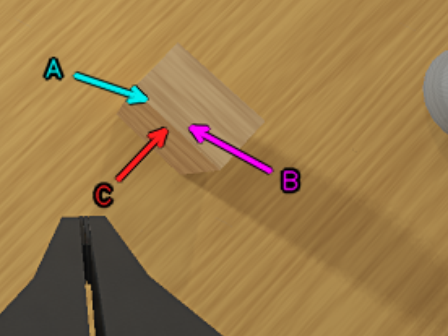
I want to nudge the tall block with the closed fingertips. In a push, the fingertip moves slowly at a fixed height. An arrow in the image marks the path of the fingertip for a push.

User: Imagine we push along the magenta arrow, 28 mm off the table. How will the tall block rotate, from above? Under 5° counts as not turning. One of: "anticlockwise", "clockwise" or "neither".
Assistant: neither
